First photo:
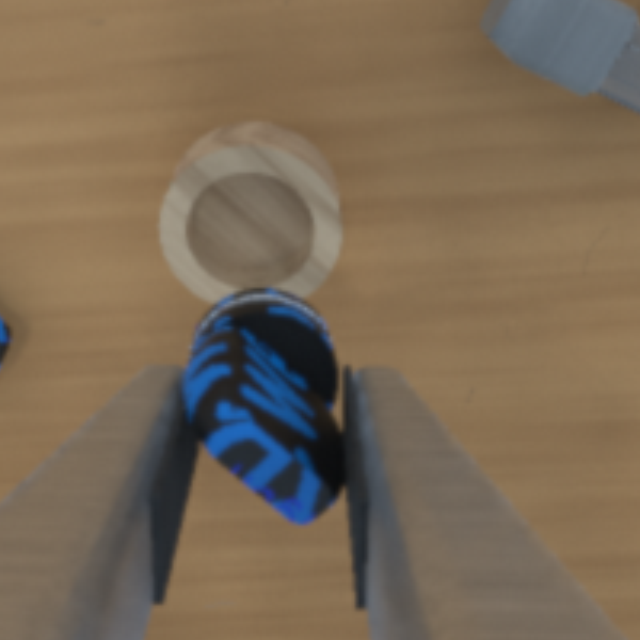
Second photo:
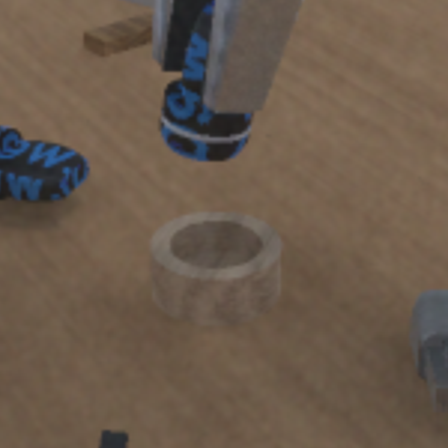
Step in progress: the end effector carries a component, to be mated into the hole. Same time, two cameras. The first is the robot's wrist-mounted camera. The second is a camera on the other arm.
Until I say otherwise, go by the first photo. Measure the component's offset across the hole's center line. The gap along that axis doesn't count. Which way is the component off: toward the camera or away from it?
Away from the camera, 4.3 mm.
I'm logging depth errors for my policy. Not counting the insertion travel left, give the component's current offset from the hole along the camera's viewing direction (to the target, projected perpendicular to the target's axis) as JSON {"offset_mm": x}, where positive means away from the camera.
{"offset_mm": 4.3}
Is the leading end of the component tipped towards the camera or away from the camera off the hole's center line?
Away
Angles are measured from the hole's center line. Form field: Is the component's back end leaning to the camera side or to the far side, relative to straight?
The back end leans 8° to the camera side.
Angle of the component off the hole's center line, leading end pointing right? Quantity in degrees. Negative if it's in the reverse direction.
-4
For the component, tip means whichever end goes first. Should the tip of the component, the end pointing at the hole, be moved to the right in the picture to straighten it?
Yes
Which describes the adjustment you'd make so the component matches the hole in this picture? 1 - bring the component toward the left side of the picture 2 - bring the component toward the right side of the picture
1
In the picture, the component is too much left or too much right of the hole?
Too much right
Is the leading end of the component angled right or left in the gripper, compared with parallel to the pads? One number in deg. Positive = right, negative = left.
-4
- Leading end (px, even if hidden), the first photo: (260, 346)
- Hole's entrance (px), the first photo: (250, 232)
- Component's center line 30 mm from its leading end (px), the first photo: (269, 456)
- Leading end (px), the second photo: (202, 143)
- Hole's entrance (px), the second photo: (216, 243)
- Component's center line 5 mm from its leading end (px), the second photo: (205, 123)
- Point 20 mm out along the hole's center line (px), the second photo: (215, 168)
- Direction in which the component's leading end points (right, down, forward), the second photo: [-0.18, 0.86, 0.49]
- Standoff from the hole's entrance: 29.0 mm
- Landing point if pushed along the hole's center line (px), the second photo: (203, 254)
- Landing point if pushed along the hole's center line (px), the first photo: (268, 257)
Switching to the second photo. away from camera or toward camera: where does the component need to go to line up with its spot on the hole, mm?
away from camera, 4.7 mm
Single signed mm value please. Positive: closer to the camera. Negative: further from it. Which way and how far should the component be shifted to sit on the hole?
-4.7
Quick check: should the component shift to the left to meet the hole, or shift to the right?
It should shift to the right.
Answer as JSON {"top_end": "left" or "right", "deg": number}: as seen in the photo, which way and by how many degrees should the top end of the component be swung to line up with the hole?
{"top_end": "left", "deg": 9}
